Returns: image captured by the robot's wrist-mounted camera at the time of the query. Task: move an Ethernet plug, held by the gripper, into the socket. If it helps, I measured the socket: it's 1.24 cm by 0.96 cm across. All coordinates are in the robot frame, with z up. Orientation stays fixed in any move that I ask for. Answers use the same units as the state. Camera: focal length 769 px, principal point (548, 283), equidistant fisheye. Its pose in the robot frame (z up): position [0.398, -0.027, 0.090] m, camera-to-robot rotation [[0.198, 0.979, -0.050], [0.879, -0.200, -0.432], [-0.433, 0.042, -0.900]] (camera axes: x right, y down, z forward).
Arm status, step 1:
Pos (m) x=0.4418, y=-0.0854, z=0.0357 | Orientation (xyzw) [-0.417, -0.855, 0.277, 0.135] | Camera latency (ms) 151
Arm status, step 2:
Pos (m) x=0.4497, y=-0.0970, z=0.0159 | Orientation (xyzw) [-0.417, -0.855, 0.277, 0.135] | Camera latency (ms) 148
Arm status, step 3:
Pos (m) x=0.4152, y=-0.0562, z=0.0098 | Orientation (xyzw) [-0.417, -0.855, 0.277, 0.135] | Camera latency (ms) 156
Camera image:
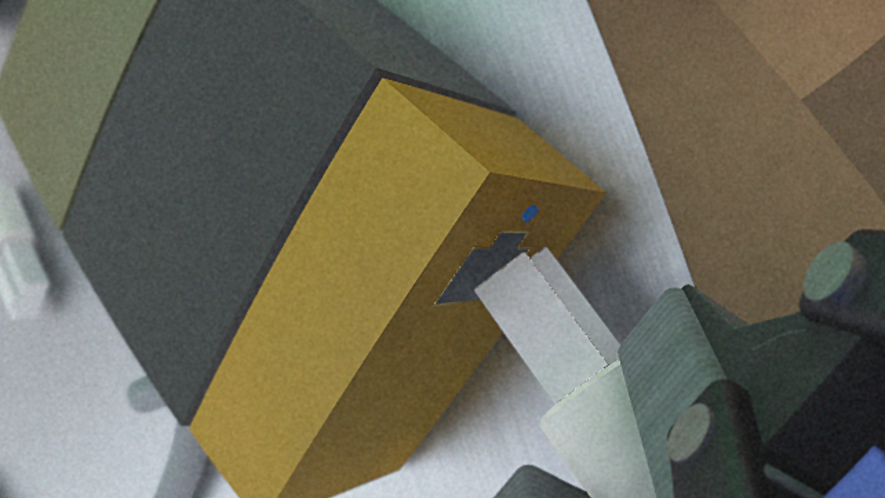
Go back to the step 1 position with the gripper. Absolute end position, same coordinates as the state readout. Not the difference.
x=0.4418, y=-0.0854, z=0.0357
